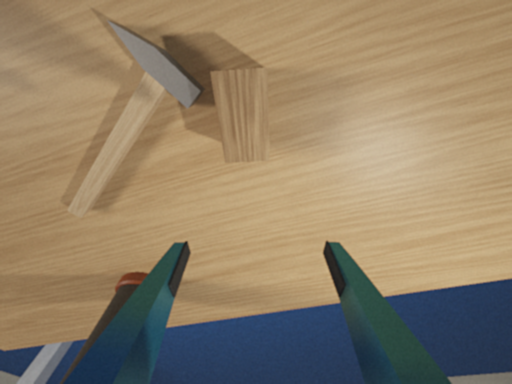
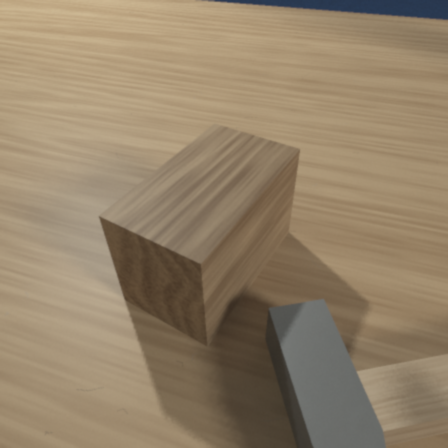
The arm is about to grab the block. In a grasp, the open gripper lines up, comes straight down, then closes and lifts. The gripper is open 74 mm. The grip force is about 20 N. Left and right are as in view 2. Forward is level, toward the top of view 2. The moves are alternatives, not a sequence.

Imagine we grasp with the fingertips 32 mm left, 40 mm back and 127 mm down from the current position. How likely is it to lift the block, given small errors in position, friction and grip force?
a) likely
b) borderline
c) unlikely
b

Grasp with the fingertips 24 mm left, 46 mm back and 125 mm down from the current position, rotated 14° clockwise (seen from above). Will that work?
Yes.

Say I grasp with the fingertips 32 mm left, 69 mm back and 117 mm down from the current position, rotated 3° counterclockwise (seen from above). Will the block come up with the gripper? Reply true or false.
true

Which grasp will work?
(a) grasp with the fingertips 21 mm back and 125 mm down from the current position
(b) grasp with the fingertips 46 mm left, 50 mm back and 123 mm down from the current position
(a)

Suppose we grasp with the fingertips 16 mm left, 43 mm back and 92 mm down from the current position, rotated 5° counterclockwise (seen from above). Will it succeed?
No.

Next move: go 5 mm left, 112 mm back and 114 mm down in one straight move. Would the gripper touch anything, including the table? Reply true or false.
true

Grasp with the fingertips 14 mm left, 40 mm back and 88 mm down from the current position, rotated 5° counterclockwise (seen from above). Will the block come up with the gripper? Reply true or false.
false

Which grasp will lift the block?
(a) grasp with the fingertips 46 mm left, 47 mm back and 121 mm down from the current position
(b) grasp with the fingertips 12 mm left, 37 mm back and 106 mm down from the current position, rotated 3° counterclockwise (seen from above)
(b)

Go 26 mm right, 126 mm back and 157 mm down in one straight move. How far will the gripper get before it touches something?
About 125 mm

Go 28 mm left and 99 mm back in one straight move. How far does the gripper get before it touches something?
All the way
